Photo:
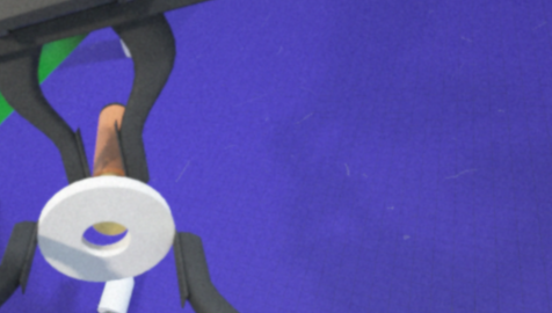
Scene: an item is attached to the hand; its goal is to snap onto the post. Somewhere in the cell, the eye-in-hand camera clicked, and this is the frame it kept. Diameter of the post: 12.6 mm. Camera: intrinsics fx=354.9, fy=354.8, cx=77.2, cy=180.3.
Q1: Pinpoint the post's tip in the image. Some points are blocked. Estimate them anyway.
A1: (110, 221)
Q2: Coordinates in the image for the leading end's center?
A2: (104, 229)
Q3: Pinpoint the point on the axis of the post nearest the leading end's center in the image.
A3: (109, 227)
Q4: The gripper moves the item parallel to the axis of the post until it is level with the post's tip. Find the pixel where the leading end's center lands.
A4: (105, 223)
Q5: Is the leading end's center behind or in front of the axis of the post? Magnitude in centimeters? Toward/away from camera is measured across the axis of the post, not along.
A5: Behind, 0.09 cm
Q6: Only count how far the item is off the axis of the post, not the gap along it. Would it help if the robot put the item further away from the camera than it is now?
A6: No
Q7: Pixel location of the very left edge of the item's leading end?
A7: (39, 230)
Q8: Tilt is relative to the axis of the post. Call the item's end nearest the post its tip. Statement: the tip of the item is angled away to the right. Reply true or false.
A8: false
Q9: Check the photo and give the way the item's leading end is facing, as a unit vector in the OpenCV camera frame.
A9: [-0.02, -0.60, 0.80]
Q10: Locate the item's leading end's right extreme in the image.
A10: (170, 227)
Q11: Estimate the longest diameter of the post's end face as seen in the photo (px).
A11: 38 px
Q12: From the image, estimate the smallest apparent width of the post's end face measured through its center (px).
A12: 28 px
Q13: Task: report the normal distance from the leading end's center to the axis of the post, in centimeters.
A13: 0.18 cm
